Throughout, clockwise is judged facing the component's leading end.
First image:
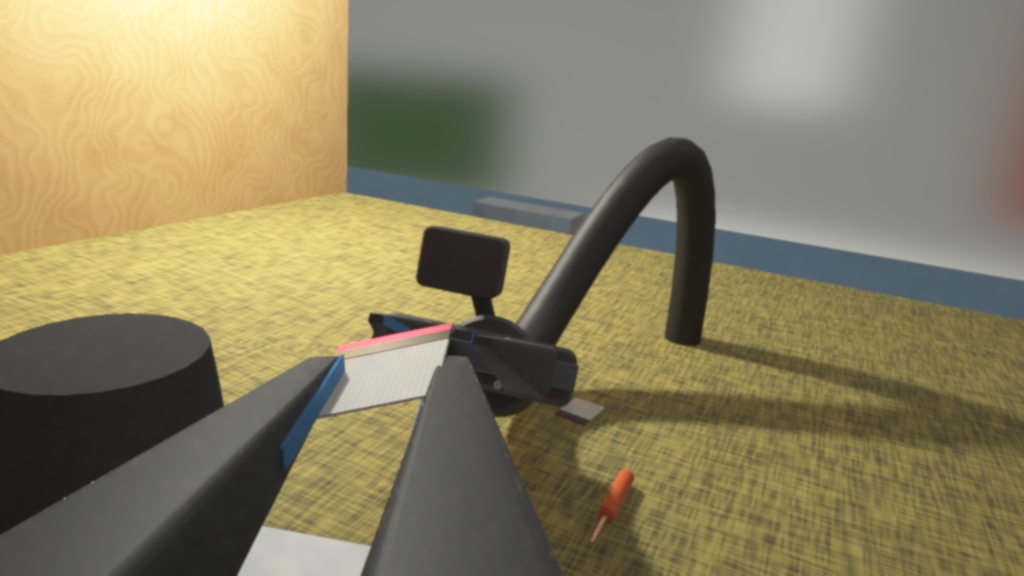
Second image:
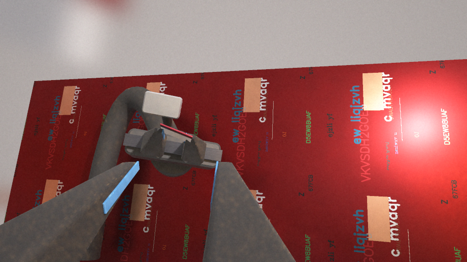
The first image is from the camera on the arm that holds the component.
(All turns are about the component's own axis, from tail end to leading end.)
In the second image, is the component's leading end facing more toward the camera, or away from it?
toward
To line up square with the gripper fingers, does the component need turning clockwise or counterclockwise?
counterclockwise
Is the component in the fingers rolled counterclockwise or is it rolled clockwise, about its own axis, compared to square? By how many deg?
12 deg clockwise
